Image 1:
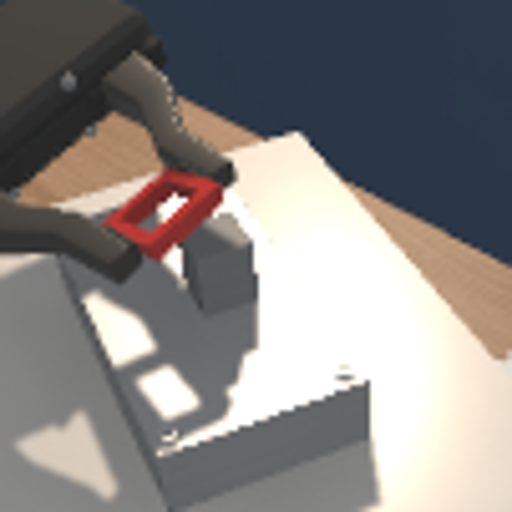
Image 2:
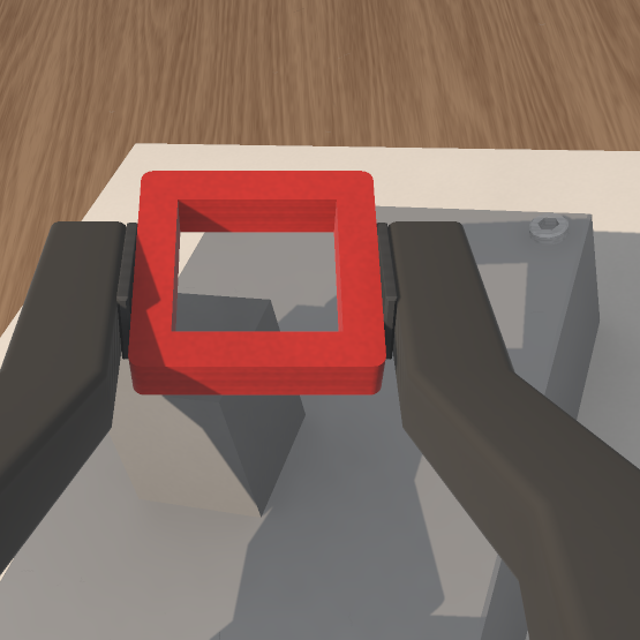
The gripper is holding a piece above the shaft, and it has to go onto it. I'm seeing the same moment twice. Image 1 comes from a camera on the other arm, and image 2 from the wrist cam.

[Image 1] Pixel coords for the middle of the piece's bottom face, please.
(167, 221)
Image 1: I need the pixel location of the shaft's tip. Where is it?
(214, 234)
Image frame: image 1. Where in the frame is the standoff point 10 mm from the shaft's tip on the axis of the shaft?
(210, 207)
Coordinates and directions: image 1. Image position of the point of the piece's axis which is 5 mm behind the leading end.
(159, 208)
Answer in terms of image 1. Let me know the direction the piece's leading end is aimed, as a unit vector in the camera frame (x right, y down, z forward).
[0.33, 0.70, 0.63]
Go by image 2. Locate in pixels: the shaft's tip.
(180, 343)
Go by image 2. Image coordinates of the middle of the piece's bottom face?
(257, 294)
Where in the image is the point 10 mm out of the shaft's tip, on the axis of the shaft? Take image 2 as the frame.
(158, 284)
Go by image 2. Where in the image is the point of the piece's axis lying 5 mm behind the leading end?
(257, 269)
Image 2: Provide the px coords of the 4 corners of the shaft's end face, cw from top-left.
(146, 290), (270, 299), (218, 402), (88, 387)
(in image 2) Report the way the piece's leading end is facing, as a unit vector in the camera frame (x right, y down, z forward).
[0.00, 0.58, 0.81]
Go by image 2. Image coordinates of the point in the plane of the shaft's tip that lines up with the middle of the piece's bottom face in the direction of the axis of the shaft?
(275, 352)
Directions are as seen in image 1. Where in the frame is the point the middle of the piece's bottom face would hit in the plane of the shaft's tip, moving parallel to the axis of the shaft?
(172, 247)
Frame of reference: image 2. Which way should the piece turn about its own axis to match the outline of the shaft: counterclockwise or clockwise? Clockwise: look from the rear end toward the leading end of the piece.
Clockwise
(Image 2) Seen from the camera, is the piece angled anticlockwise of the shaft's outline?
Yes
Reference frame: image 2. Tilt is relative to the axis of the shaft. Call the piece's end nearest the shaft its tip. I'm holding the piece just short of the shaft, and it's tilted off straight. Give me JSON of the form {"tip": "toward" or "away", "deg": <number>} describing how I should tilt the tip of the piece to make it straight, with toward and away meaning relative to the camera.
{"tip": "toward", "deg": 17}
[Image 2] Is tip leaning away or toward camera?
away
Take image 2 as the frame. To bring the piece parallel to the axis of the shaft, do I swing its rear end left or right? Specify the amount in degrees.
9° left
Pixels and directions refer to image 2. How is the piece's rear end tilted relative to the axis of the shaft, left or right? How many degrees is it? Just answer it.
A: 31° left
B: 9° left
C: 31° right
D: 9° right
D
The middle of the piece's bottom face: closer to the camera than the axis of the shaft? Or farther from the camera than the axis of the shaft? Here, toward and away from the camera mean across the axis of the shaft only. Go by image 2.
Closer
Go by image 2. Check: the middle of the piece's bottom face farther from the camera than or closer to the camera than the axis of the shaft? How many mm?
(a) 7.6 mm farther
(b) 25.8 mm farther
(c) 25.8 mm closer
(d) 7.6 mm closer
d
